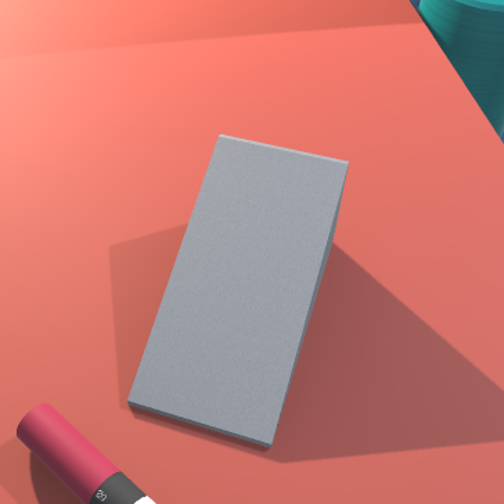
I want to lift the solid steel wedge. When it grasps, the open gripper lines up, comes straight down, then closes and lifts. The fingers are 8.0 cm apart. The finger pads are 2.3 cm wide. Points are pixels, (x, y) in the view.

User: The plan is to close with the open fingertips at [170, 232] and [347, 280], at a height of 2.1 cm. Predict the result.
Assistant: It's held firmly, and lifts cleanly.
